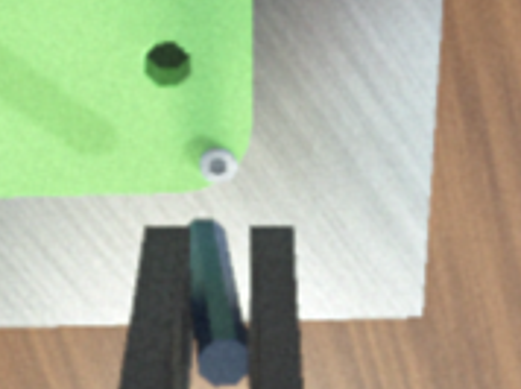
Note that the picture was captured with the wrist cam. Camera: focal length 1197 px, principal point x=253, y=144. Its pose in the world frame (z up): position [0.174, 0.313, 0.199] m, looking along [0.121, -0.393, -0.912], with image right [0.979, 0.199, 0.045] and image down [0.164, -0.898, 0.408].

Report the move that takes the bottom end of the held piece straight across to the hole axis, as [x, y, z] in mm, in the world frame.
[-10.1, 23.4, 0.0]

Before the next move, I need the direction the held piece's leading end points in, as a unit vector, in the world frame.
[-0.05, -0.08, -1.00]

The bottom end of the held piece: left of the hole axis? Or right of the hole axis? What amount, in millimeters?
Right, 6 mm

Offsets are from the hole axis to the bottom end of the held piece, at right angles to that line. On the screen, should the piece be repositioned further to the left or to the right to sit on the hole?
It should be repositioned further to the left.

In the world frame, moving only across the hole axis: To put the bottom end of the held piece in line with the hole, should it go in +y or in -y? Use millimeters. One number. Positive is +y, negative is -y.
23

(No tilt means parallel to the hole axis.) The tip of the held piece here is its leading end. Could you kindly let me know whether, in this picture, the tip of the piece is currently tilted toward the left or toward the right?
The tip is tilted toward the left.

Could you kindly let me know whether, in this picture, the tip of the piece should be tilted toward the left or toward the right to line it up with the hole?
The tip should be tilted toward the right.

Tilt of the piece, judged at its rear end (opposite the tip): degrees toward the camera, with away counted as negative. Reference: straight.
4°

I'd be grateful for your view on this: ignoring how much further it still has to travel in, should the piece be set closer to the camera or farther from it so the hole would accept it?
closer

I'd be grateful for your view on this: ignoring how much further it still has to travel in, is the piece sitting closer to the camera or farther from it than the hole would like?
farther
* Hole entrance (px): x=166, y=64
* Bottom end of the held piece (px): x=203, y=237
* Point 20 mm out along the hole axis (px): x=163, y=113
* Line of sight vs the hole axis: 20°
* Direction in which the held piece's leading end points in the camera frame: [-0.11, -0.34, 0.93]
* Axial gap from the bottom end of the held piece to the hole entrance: 11 mm
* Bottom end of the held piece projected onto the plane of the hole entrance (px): x=203, y=205
